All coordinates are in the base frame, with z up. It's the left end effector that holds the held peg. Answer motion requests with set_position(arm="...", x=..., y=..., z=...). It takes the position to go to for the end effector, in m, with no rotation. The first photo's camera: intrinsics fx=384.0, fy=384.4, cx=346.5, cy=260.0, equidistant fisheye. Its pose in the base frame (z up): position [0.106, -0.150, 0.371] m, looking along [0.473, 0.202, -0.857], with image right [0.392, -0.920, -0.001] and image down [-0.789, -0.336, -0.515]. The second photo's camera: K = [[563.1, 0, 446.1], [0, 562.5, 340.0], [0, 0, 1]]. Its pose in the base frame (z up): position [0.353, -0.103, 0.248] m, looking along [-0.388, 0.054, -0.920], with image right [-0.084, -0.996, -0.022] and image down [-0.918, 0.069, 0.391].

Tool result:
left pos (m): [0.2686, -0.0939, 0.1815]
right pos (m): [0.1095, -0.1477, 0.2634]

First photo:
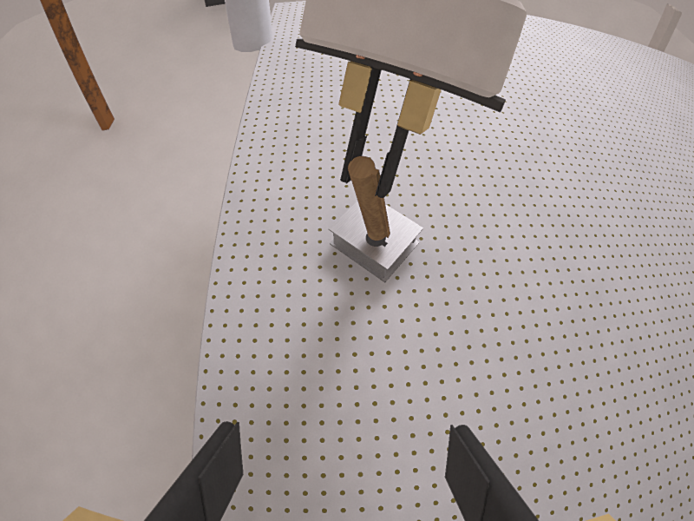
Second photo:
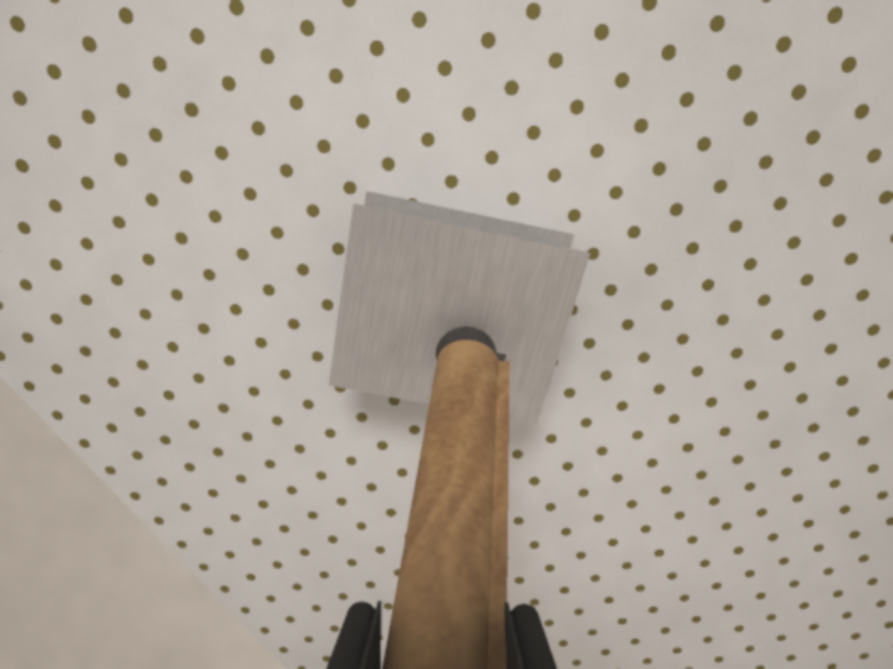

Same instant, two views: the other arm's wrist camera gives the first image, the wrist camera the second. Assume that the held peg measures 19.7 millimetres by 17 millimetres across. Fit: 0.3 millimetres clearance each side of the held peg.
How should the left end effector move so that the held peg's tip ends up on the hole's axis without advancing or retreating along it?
set_position(arm="left", x=0.2676, y=-0.0934, z=0.1815)
